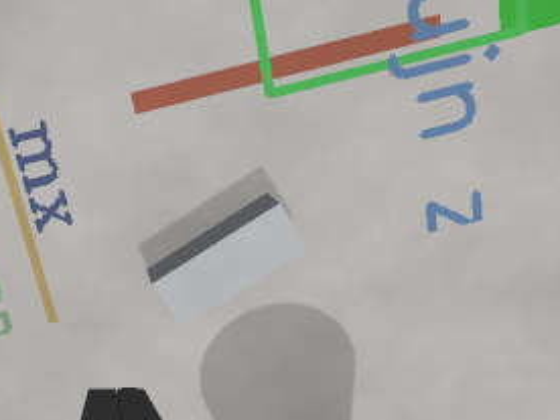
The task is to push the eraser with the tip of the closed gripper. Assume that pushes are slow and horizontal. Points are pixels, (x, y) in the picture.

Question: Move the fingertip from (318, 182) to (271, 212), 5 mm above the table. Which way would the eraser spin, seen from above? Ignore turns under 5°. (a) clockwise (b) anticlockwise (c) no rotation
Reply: c
